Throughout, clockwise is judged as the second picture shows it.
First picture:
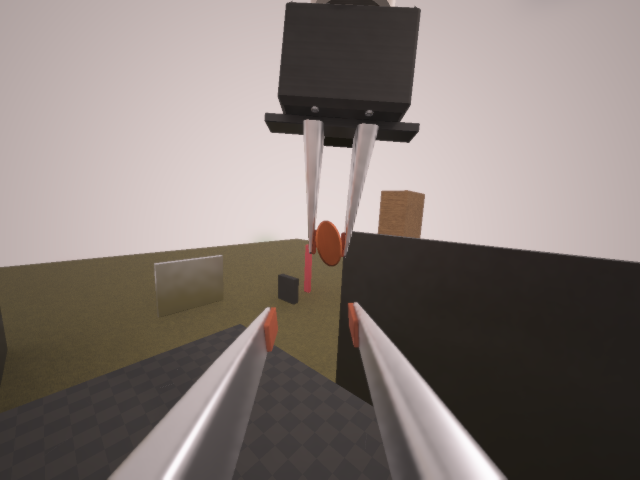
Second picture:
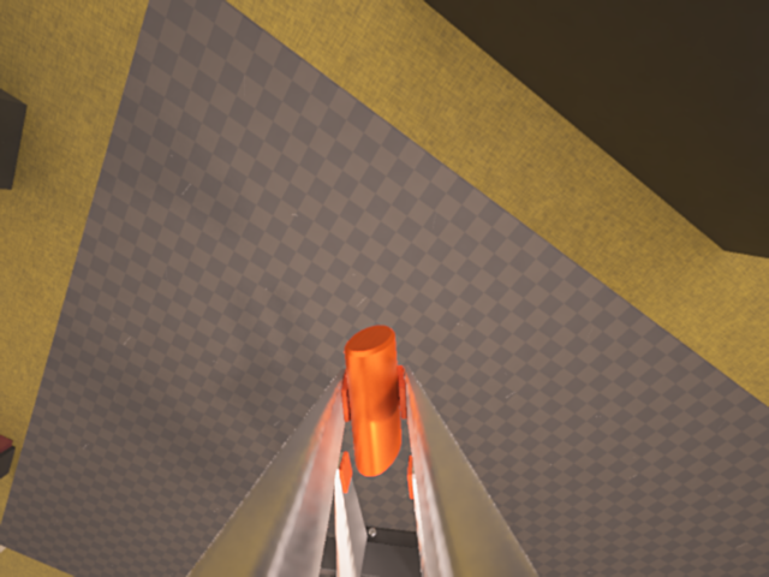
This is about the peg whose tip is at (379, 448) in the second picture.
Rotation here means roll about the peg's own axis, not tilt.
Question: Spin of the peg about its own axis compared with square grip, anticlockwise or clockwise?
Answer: clockwise
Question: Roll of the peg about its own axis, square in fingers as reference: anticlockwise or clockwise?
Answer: clockwise
